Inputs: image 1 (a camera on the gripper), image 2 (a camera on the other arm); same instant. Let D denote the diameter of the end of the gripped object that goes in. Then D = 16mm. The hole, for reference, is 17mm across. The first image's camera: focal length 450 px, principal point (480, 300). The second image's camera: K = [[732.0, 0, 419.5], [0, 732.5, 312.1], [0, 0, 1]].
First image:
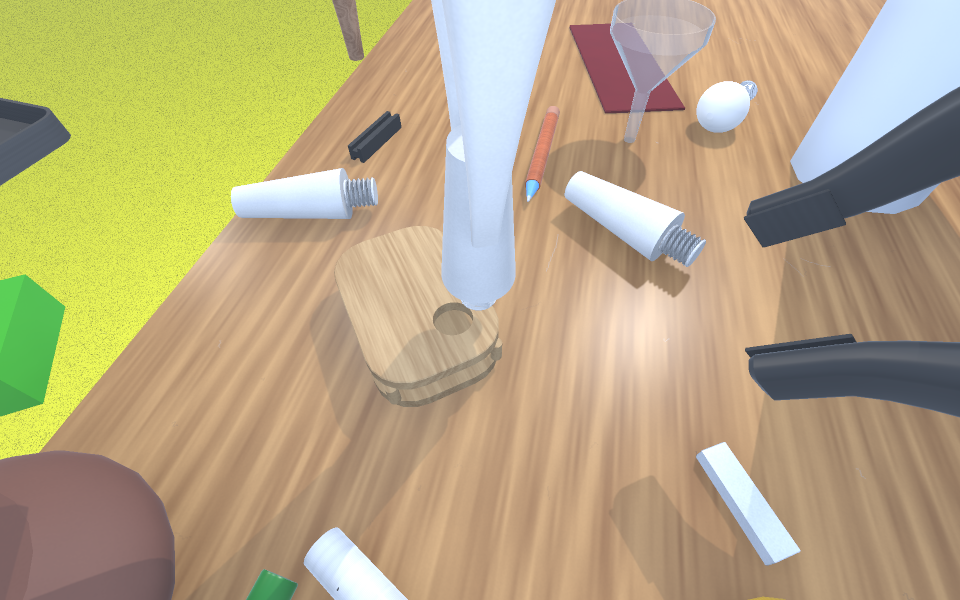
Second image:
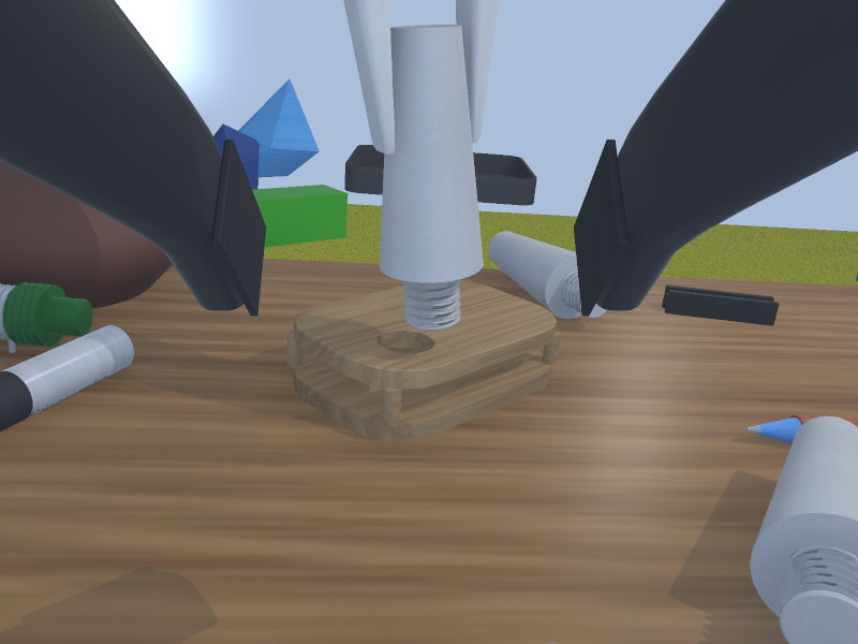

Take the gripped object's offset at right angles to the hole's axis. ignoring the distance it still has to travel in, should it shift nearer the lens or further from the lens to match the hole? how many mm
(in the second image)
further from the lens, 9 mm
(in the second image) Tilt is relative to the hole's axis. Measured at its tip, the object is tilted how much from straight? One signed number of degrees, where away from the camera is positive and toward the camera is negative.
+3°
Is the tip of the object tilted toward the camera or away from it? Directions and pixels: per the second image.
away
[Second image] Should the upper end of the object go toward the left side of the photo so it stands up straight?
No
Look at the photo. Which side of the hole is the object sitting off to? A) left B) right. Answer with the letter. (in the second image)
B
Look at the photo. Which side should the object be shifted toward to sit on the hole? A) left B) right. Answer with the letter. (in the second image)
A
